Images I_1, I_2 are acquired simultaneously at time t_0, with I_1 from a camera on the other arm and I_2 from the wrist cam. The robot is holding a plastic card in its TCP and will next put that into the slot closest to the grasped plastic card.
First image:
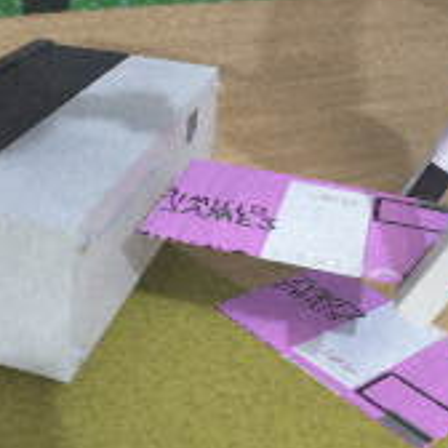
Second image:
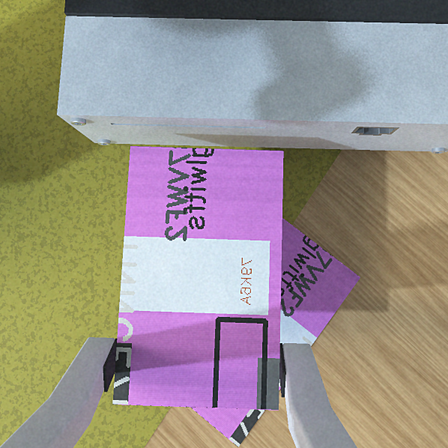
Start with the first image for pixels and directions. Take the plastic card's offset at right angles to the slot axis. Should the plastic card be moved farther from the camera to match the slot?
No
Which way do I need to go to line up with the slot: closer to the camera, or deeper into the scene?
Closer to the camera.
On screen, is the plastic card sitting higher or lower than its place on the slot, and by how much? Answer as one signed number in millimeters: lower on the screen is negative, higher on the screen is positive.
+3.8 mm
